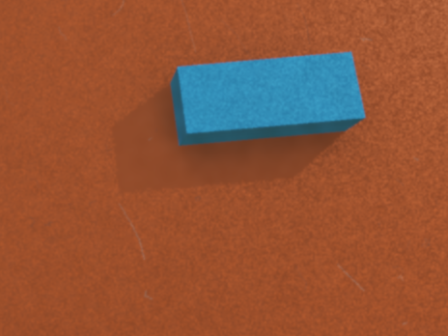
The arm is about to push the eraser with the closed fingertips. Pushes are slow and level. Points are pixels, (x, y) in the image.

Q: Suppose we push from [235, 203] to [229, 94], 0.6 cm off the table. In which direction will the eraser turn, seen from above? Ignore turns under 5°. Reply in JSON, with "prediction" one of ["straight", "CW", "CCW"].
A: {"prediction": "CW"}
